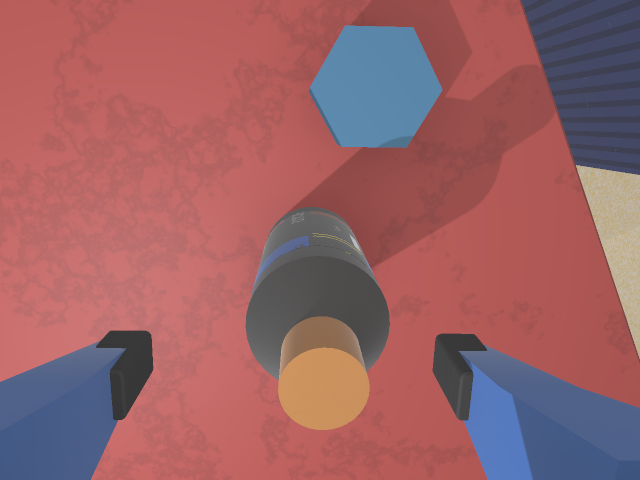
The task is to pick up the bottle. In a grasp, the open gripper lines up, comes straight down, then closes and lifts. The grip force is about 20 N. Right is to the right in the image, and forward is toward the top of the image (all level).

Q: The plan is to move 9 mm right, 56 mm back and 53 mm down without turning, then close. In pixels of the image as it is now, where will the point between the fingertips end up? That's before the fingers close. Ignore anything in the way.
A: [322, 428]

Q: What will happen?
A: The fingers miss it, and close on air.

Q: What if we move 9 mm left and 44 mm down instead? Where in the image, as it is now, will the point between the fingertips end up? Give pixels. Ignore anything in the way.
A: [266, 288]

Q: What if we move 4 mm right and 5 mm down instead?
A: [312, 342]
